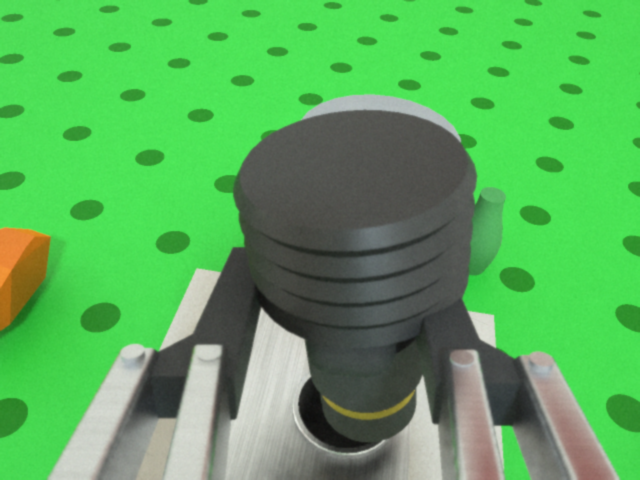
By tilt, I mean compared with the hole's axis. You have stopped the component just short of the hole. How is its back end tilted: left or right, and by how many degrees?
Left, 9°
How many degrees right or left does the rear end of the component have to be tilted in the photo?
9° right.
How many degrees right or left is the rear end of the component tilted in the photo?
9° left.
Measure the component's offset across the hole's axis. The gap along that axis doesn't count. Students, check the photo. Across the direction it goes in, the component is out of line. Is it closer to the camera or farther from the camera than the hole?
Closer
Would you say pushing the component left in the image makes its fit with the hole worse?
No
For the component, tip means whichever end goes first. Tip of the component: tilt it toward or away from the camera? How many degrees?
Away, 3°
